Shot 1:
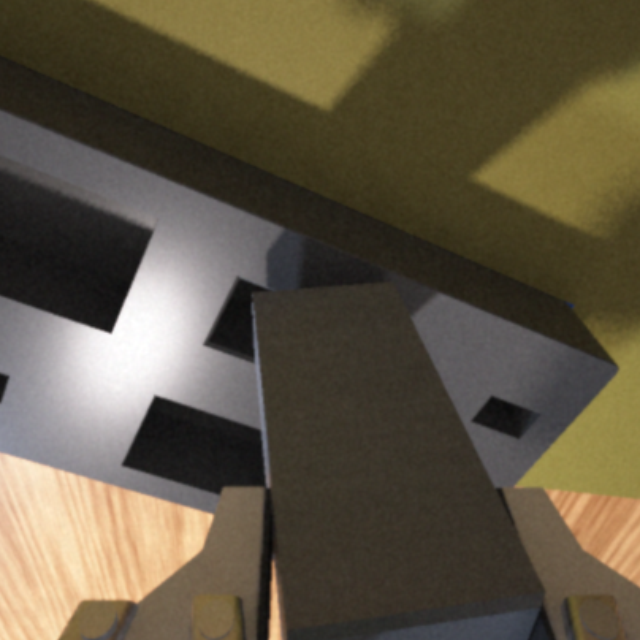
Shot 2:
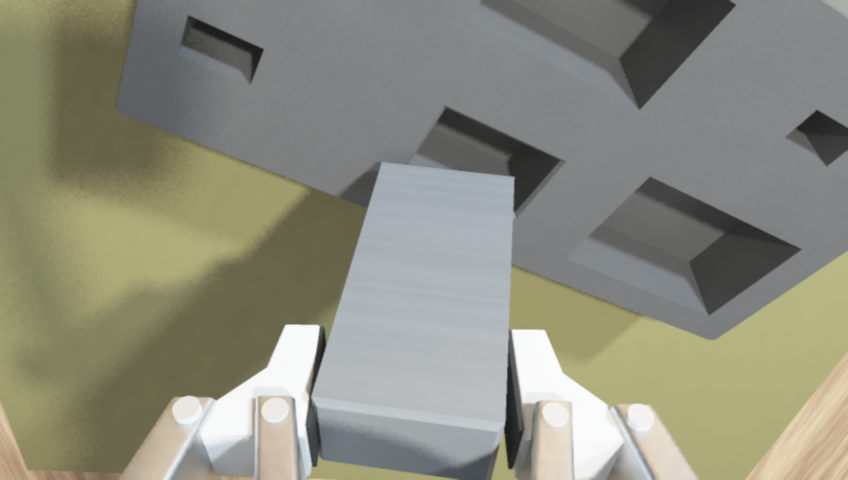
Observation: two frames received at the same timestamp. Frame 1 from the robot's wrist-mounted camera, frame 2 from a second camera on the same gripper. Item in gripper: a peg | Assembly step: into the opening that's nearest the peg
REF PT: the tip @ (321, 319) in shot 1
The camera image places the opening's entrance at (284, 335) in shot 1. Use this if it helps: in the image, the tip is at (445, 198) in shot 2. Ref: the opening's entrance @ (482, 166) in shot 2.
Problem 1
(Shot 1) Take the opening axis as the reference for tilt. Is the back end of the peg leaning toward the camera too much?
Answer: No
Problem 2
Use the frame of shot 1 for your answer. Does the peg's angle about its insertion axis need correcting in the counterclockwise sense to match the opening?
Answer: No.
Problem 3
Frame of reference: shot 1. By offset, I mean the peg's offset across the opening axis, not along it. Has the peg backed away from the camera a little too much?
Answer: No
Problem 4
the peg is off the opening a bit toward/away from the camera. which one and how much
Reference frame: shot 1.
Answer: toward, 7.8 mm
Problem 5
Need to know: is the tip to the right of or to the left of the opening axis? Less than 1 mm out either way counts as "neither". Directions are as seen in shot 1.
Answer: right
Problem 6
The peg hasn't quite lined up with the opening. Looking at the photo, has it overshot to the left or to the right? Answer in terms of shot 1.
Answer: It has overshot to the right.
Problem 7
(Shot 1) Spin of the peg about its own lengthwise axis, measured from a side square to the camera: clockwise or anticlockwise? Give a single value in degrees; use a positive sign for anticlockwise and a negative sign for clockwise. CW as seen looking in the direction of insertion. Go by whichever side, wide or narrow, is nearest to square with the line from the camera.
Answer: -13
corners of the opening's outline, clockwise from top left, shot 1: (239, 279), (362, 327), (324, 385), (207, 343)
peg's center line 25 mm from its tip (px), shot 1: (341, 393)
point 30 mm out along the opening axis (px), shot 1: (283, 422)
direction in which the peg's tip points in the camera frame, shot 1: [-0.13, -0.48, 0.87]
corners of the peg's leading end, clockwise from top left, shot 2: (387, 163), (509, 177), (499, 231), (386, 218)
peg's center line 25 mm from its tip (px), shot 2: (434, 263)
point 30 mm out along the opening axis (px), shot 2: (489, 248)
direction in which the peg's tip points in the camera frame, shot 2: [0.13, -0.67, 0.73]
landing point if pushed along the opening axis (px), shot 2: (445, 188)
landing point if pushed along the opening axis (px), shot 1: (320, 309)
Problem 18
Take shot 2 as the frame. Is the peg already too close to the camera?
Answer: No
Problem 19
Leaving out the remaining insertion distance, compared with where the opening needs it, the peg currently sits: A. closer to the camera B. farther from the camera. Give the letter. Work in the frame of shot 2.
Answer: B
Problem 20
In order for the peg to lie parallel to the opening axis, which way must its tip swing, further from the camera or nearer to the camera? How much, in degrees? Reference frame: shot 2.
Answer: 4° nearer
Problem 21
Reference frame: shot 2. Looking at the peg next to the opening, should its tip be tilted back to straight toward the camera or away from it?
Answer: Its tip should be tilted back toward the camera.
